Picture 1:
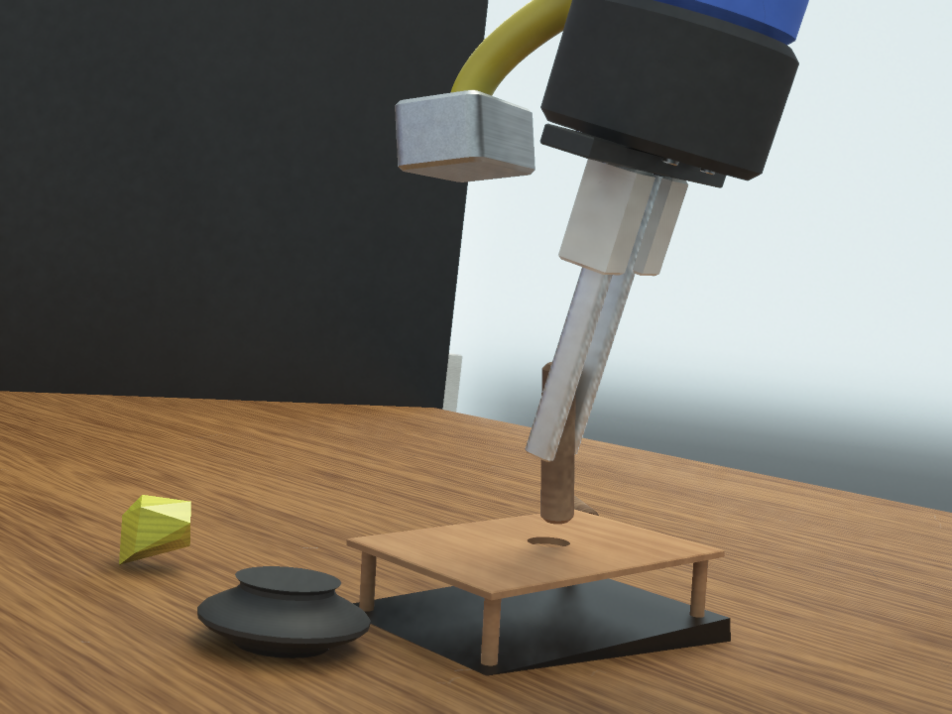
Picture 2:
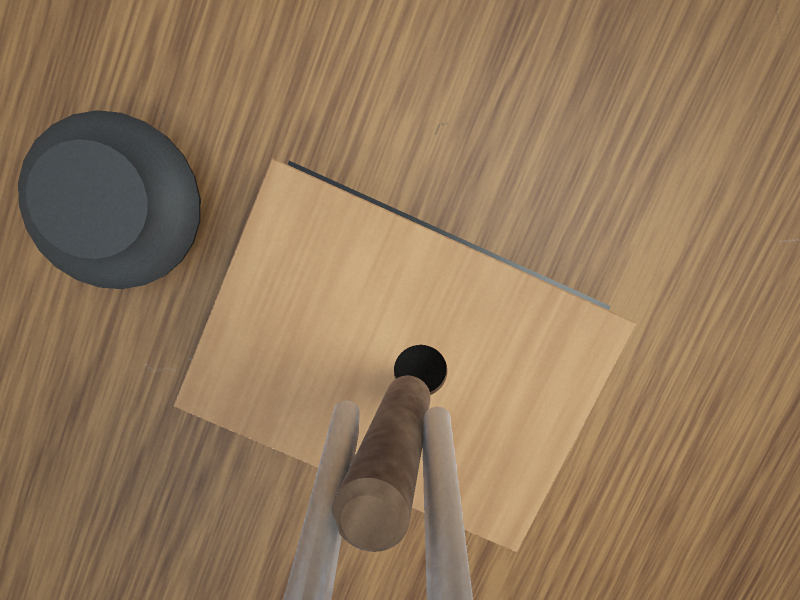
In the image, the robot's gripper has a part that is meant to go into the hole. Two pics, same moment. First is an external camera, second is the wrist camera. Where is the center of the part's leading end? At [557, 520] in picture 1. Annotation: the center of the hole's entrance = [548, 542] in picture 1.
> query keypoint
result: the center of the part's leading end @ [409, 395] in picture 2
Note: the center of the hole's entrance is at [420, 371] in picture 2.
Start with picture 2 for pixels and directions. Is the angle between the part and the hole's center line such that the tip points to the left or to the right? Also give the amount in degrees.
right, 7°

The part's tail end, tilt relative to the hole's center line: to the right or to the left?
left

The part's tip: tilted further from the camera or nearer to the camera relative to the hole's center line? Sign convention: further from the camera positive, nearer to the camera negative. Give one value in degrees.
+1

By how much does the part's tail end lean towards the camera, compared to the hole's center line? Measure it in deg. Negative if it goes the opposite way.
+1

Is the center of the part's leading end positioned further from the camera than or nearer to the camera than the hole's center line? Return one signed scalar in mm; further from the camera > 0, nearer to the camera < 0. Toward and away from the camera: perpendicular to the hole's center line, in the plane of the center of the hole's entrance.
+4

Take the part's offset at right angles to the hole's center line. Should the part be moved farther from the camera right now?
No

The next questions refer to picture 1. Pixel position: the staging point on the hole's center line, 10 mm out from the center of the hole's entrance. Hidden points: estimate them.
[550, 513]

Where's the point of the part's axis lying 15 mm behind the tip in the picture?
[557, 477]

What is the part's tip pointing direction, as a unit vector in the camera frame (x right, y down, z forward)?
[0.00, 0.98, 0.19]

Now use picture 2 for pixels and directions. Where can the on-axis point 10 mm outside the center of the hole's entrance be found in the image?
[422, 382]

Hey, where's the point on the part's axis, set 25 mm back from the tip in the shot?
[396, 435]

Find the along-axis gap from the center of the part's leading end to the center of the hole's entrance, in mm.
9 mm

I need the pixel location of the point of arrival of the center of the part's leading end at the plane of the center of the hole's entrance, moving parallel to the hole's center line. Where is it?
[408, 384]

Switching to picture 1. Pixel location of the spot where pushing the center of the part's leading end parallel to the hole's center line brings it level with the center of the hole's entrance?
[555, 545]
